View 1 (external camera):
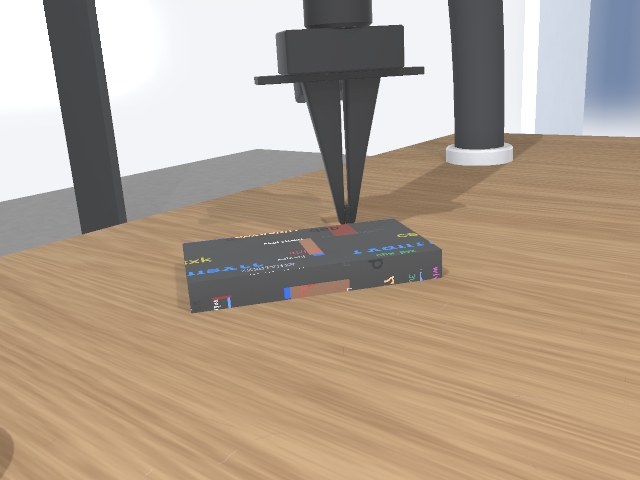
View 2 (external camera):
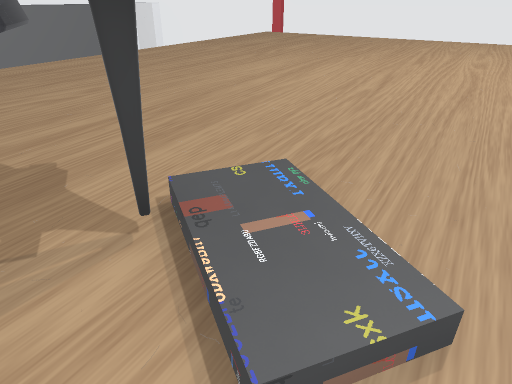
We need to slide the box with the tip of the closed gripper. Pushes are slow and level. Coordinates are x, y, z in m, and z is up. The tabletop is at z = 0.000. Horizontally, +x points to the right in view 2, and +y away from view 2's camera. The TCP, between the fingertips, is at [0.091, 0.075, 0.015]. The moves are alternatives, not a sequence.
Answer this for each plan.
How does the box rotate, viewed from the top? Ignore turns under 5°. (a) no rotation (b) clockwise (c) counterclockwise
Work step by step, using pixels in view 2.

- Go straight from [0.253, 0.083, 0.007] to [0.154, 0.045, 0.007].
Center of mass: [275, 240]
Path: [399, 216] to [244, 252]
The line of the push goes through the center of mass.
That leaves almost no lever to turn it.
Answer: a

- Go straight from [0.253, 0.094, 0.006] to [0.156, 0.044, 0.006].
Center of mass: [275, 240]
Path: [392, 209] to [248, 254]
The line of the push goes through the center of mass.
That leaves almost no lever to turn it.
Answer: a

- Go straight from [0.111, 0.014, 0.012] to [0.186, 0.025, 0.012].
Center of mass: [275, 240]
Path: [151, 284] to [308, 269]
Looking along the push, its line passes 0.029 m right of the center of mass.
Pushing on the right turns it counterclockwise.
Answer: c

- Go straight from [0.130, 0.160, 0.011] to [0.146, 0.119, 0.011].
Center of mass: [275, 240]
Path: [219, 161] to [236, 184]
The line of the push goes through the center of mass.
That leaves almost no lever to turn it.
Answer: a

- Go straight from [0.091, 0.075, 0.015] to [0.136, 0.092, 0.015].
Center of mass: [275, 240]
Path: [144, 210] to [219, 197]
Looking along the push, its line passes 0.051 m left of the center of mass.
Pushing on the left turns it clockwise.
Answer: b

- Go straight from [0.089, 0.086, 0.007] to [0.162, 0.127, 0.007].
Center of mass: [275, 240]
Path: [147, 212] to [257, 184]
Looking along the push, its line passes 0.071 m left of the center of mass.
Pushing on the left turns it clockwise.
Answer: b
